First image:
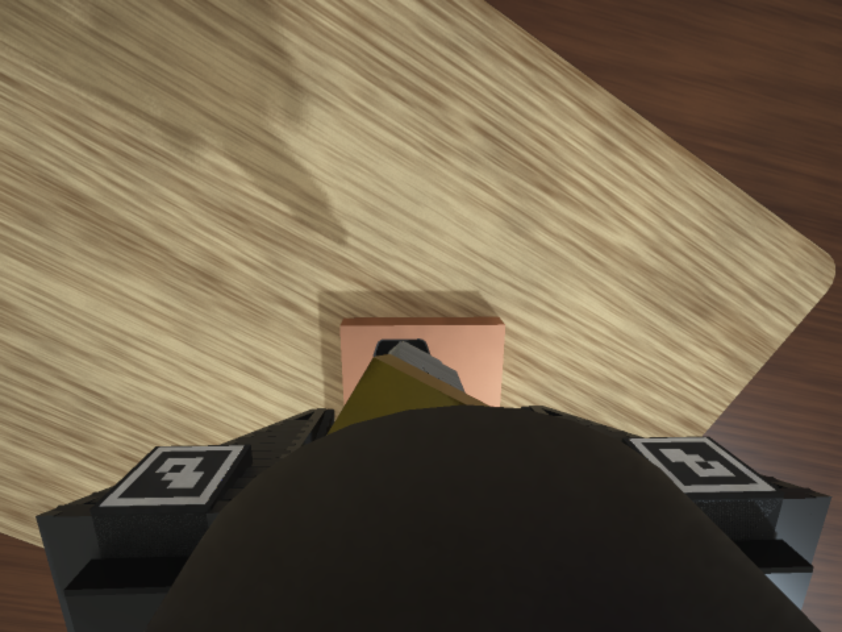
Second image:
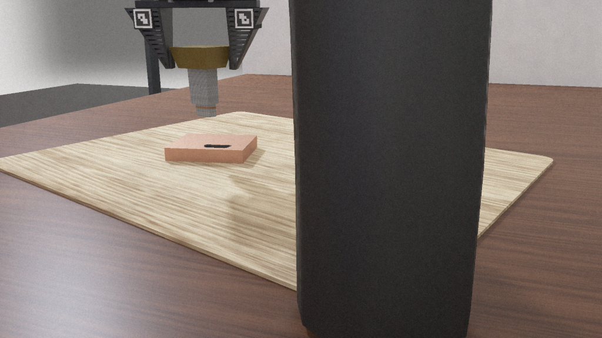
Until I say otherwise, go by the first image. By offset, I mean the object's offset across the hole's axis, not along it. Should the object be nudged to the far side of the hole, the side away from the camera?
Yes
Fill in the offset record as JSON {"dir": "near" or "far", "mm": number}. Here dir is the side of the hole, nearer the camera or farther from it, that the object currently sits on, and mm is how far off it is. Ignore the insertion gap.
{"dir": "near", "mm": 8.7}
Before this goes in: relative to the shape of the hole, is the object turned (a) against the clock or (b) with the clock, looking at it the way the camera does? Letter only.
b
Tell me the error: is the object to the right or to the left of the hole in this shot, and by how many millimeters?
To the right, 6.5 millimeters
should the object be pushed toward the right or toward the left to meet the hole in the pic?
toward the left
